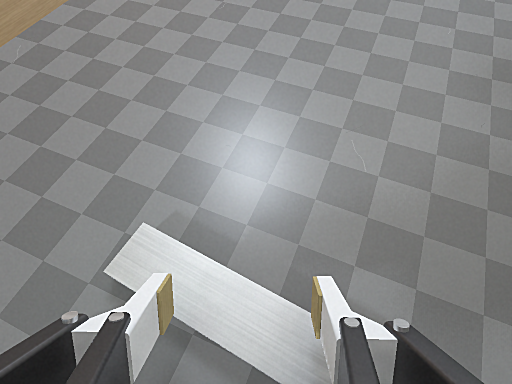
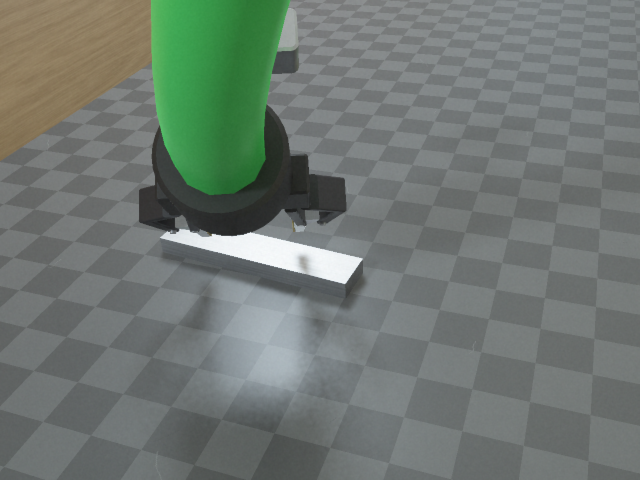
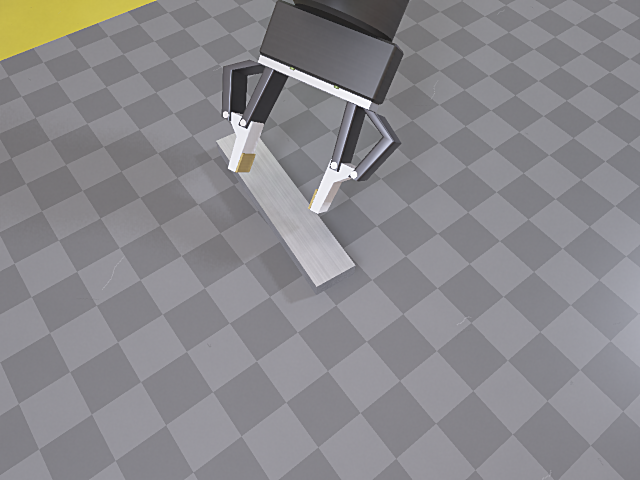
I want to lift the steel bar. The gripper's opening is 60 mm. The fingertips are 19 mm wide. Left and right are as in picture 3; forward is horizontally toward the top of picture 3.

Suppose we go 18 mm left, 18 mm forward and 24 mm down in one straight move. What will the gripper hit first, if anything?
The steel bar
